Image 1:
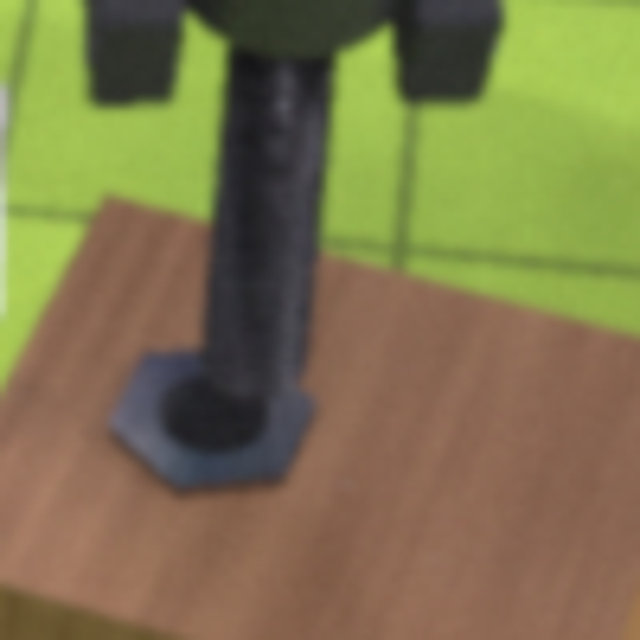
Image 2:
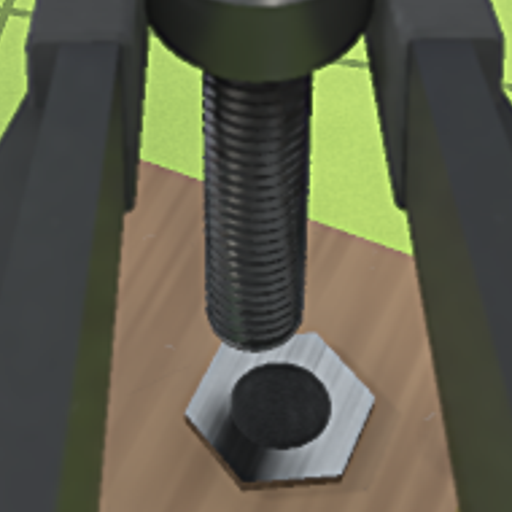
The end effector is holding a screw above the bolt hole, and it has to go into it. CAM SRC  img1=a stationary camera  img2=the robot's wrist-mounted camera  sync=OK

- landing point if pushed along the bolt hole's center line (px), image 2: (250, 372)
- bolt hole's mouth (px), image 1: (212, 413)
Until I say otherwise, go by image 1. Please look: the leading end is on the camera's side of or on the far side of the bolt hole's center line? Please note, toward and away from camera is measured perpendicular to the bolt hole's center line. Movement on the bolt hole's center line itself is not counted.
camera's side
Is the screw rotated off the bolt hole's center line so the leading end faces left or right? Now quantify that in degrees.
left, 2°
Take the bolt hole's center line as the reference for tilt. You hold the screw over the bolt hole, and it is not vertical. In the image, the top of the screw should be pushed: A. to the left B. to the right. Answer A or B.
A
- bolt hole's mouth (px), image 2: (280, 404)
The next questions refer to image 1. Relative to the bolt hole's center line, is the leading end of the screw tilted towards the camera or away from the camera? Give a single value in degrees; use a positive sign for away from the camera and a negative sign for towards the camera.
-1
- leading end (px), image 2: (254, 313)
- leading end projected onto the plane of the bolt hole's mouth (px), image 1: (249, 442)
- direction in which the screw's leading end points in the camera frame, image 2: [0.00, 0.71, 0.70]
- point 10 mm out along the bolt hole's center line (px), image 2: (285, 348)
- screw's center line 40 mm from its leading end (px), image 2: (258, 37)
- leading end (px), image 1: (253, 364)
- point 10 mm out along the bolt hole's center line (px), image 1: (216, 337)
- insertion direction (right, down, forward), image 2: [-0.03, 0.72, 0.69]
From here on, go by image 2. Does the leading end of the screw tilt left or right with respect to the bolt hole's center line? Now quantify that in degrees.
right, 2°
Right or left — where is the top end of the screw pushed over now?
It is pushed over to the left.
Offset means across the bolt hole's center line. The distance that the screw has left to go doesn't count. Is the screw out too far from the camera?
Yes
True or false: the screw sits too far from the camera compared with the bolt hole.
True
